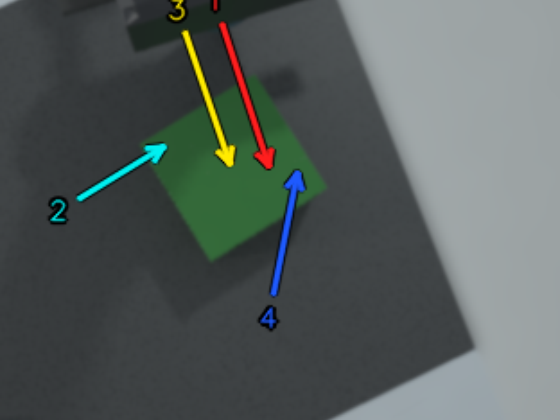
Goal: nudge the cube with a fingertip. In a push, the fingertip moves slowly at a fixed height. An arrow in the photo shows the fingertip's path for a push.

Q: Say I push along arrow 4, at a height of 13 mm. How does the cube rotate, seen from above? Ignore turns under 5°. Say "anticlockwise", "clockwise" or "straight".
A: anticlockwise
